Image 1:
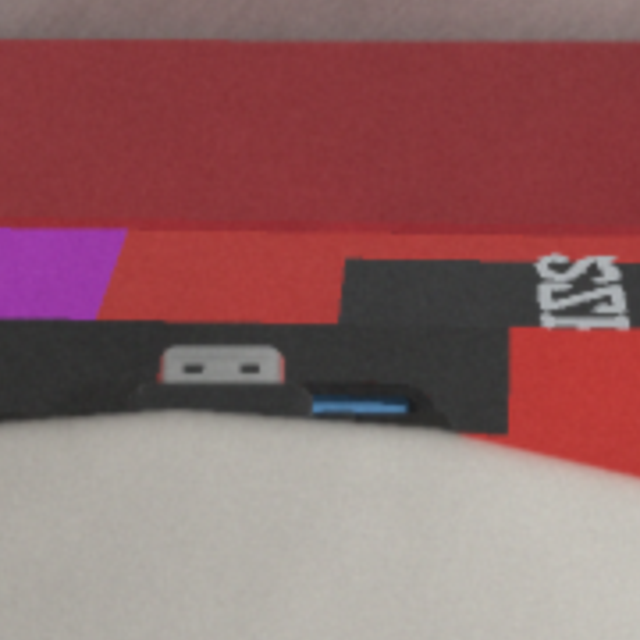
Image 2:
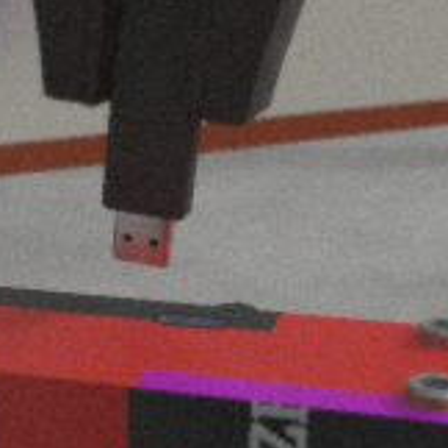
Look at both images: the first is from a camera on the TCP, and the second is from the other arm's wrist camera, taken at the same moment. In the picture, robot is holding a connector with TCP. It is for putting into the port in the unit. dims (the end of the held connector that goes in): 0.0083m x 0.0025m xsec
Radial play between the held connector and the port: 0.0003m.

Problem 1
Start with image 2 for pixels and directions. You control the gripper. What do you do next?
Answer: Tilt the connector's rear end 5 degrees left, pivoting on its tip. Shift the connector 6.8 mm right and 8.9 mm to the near side. Then guide it straight in.
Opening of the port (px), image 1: (358, 414)
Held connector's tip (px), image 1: (222, 361)
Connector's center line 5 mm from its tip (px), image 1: (221, 399)
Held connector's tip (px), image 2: (141, 262)
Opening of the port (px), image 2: (192, 321)
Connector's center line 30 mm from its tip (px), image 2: (163, 29)
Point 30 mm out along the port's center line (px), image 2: (197, 79)
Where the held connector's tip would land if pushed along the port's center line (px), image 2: (140, 299)
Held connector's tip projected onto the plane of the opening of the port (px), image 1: (230, 325)
